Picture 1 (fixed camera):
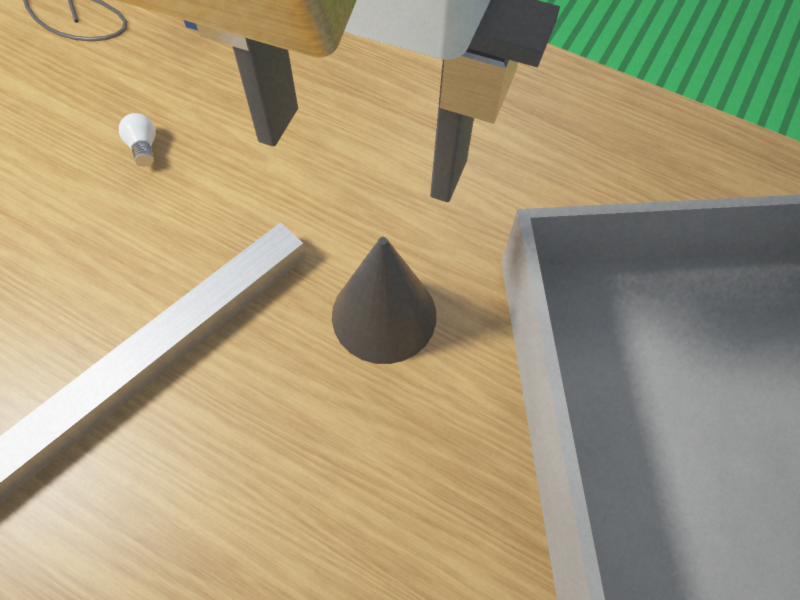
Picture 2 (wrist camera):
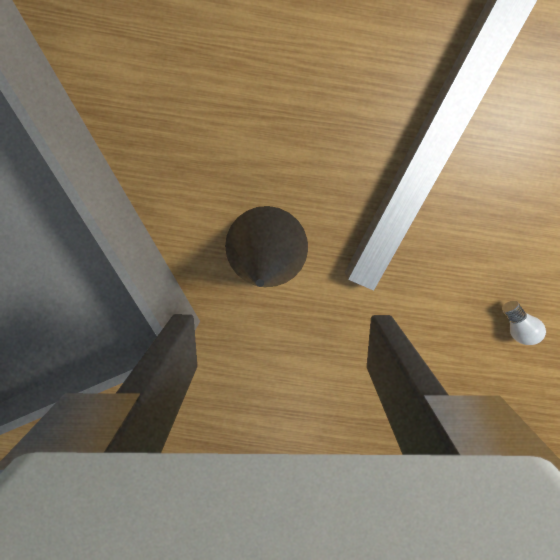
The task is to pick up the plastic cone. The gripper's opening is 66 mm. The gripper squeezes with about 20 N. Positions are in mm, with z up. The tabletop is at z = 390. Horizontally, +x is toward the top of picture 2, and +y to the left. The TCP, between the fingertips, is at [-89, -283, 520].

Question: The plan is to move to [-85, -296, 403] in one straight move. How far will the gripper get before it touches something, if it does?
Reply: About 84 mm

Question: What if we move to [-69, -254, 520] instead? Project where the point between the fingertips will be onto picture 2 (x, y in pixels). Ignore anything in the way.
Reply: [202, 291]

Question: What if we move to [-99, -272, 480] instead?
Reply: [258, 321]

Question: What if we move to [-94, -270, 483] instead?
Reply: [254, 315]

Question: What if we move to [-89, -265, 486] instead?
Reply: [243, 307]
